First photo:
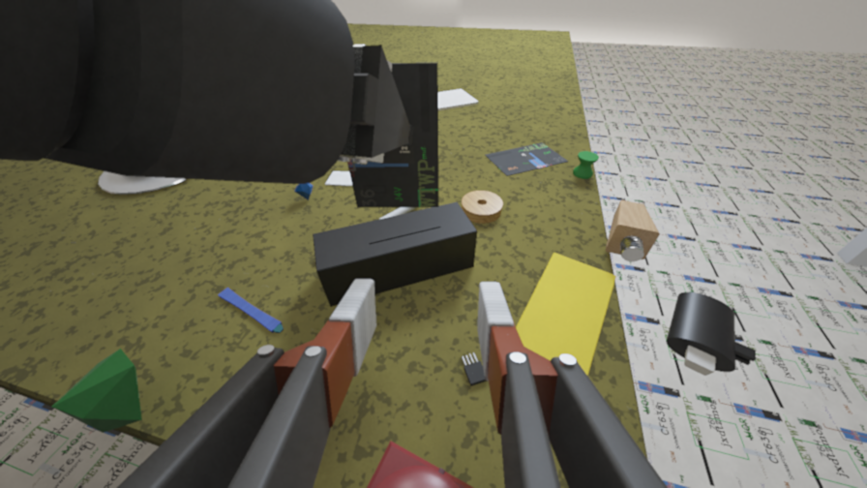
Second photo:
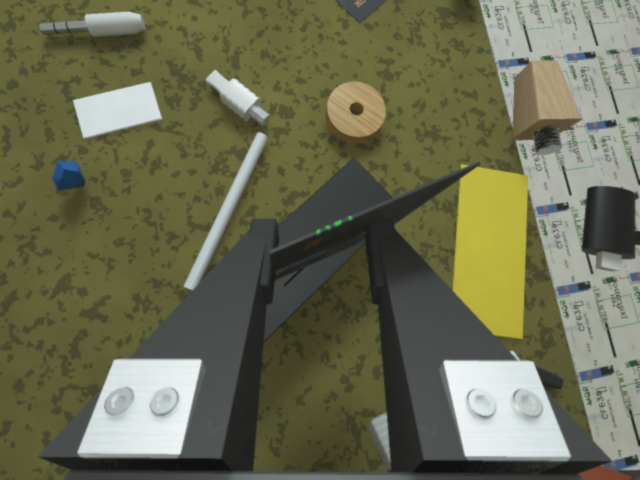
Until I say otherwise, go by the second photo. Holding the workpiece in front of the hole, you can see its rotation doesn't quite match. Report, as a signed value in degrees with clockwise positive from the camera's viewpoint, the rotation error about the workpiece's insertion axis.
+20 degrees

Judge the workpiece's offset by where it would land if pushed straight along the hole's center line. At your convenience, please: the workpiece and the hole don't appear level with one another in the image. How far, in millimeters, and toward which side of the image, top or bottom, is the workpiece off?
Toward the bottom, 6.6 mm

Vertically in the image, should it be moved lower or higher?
Higher

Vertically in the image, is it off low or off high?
Low

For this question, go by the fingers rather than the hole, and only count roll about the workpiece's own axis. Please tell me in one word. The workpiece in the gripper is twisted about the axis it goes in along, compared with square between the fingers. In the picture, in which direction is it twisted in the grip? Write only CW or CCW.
CCW
